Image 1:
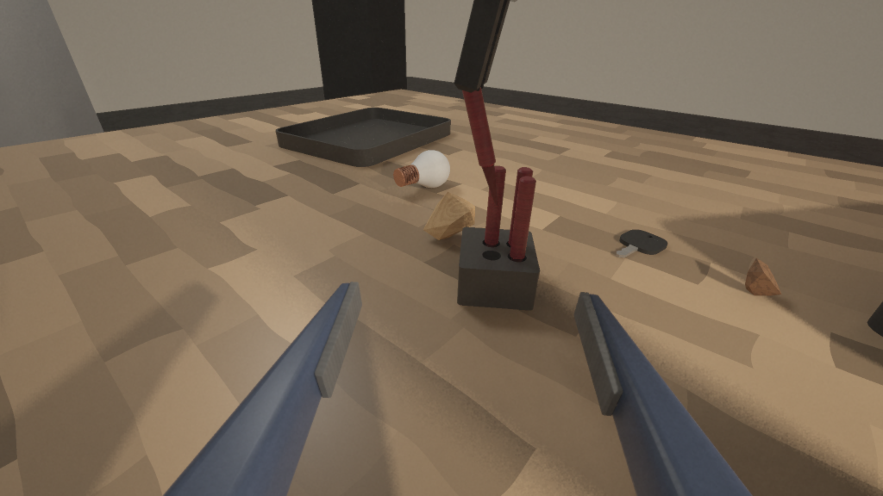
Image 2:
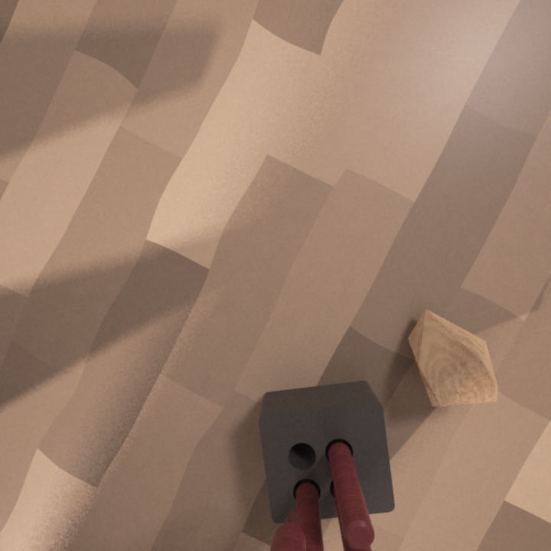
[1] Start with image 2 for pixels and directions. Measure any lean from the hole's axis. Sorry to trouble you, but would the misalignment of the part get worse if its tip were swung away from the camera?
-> Yes

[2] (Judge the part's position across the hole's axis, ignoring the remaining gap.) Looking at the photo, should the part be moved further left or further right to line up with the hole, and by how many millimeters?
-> Further right, 3.5 mm

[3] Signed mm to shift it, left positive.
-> -3.5 mm

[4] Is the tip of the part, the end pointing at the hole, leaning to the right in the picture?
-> Yes

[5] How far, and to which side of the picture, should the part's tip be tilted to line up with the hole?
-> 2.3° to the left
